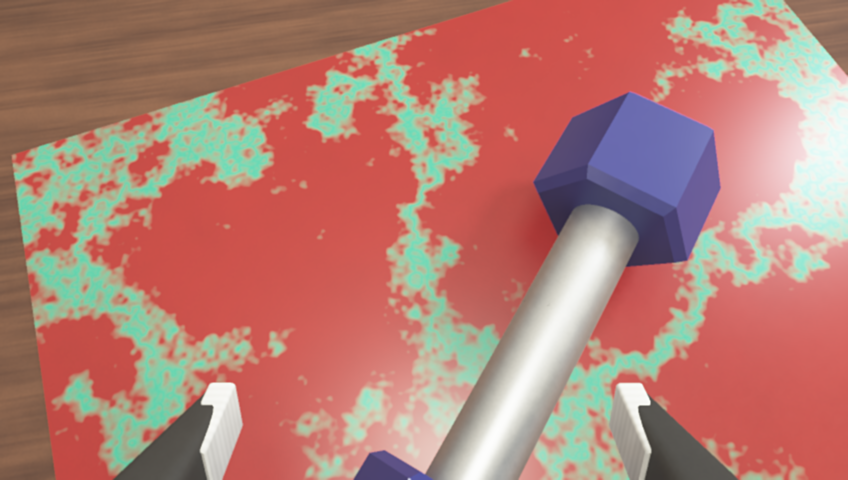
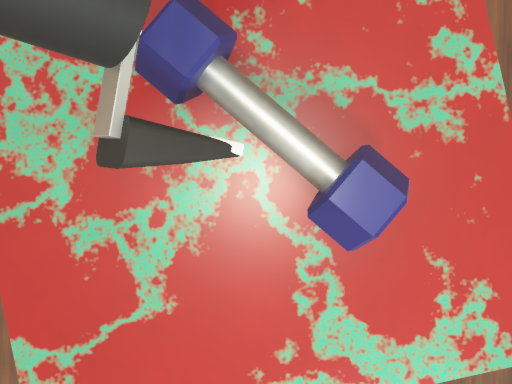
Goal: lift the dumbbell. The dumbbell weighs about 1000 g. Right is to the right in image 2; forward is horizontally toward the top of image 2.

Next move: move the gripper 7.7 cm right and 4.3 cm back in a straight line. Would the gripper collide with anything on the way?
Yes.
